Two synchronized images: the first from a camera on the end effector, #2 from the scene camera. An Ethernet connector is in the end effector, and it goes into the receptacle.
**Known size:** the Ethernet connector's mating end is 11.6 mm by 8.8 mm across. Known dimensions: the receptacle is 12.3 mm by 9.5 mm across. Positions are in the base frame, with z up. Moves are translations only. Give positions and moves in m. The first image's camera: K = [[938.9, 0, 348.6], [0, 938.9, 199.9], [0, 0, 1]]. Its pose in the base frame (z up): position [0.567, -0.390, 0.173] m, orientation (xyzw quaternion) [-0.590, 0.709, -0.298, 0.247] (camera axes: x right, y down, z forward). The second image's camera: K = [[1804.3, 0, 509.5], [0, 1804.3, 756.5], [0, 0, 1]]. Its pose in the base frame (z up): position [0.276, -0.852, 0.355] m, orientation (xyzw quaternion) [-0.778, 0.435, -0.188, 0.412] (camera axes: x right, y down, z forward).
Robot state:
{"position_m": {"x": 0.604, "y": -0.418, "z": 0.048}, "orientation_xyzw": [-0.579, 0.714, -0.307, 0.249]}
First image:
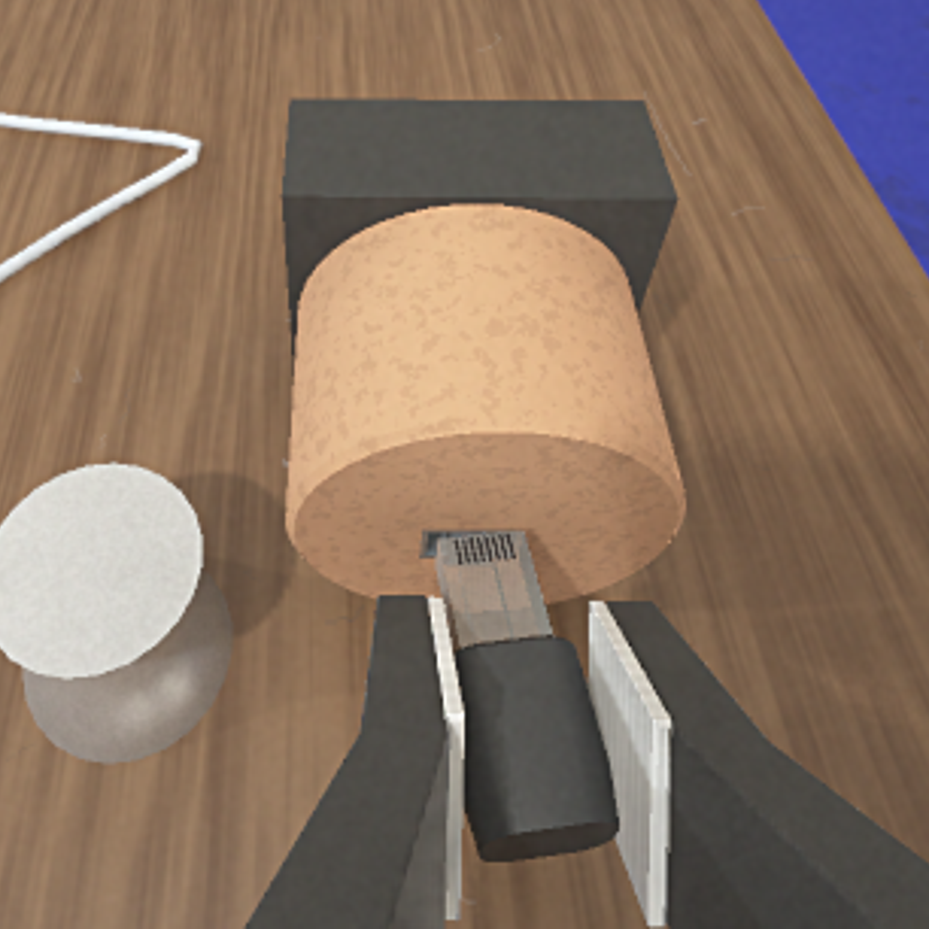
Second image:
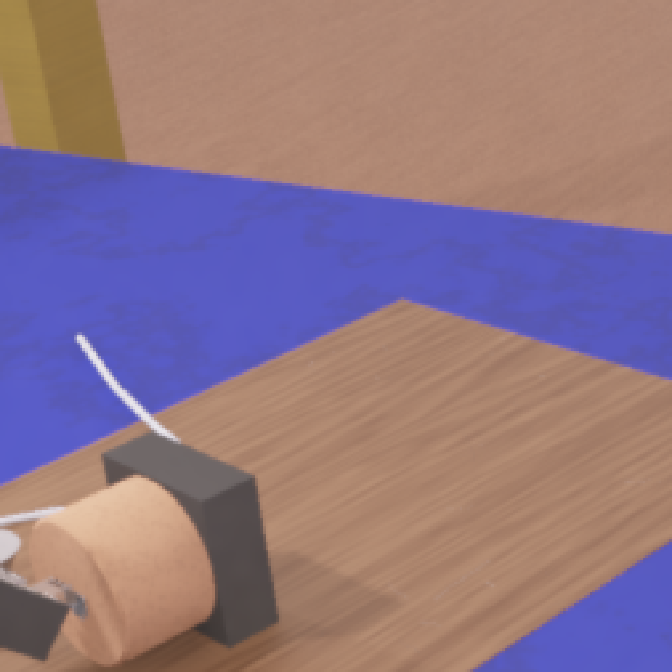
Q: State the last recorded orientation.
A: [-0.579, 0.714, -0.307, 0.249]
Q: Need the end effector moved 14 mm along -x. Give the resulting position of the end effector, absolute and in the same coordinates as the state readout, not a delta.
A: {"x": 0.590, "y": -0.418, "z": 0.048}
